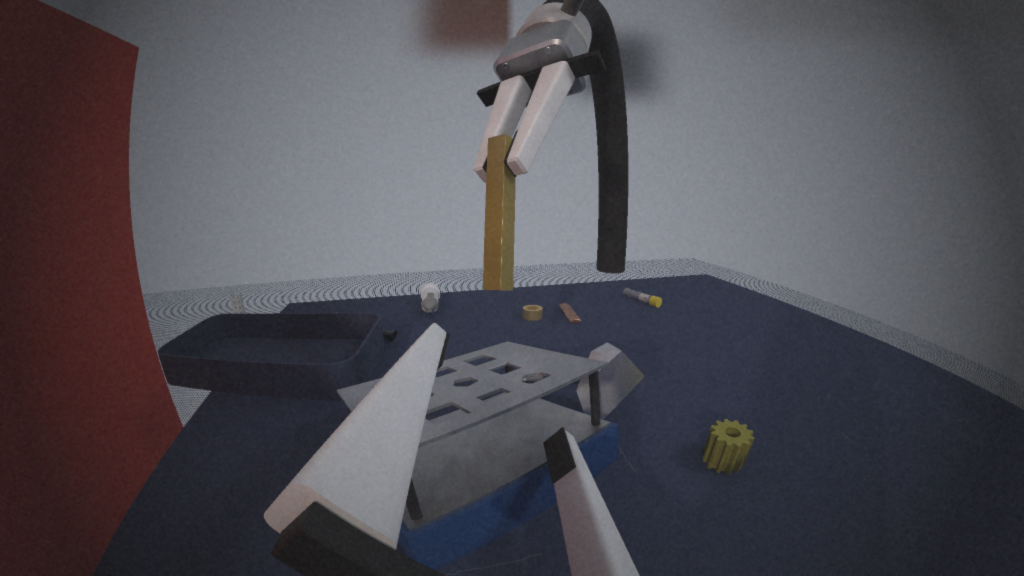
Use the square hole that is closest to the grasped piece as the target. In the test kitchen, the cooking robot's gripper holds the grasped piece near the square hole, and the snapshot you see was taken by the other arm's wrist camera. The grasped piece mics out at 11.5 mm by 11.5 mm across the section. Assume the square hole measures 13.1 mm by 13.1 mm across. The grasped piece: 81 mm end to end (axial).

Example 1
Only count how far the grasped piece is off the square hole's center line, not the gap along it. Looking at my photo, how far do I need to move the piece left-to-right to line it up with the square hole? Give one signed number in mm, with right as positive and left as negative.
-1.5 mm
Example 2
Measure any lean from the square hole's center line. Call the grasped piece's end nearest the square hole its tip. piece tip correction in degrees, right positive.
8
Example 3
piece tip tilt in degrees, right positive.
-8
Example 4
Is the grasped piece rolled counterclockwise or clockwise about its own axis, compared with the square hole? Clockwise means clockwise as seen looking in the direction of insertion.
counterclockwise
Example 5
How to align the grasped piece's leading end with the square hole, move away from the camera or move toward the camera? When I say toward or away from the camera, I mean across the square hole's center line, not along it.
toward
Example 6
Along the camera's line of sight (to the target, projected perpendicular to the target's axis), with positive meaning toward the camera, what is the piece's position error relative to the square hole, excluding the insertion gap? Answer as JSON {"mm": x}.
{"mm": -3.6}
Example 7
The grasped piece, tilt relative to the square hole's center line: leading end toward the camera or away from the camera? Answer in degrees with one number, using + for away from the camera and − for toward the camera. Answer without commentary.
-7
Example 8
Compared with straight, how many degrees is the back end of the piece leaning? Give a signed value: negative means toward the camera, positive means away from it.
+7°
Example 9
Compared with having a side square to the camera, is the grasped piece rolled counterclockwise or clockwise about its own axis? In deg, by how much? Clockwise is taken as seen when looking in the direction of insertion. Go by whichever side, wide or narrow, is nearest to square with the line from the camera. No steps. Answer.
clockwise, 35°
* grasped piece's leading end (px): [498, 290]
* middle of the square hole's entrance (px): [504, 368]
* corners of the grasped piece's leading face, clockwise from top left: [482, 289], [501, 290], [513, 290], [495, 290]
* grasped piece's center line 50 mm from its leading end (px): [500, 194]
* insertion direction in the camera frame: [0.12, 0.99, 0.11]
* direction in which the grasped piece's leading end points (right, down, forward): [-0.02, 1.00, -0.01]
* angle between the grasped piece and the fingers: 29°
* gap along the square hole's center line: 40.7 mm
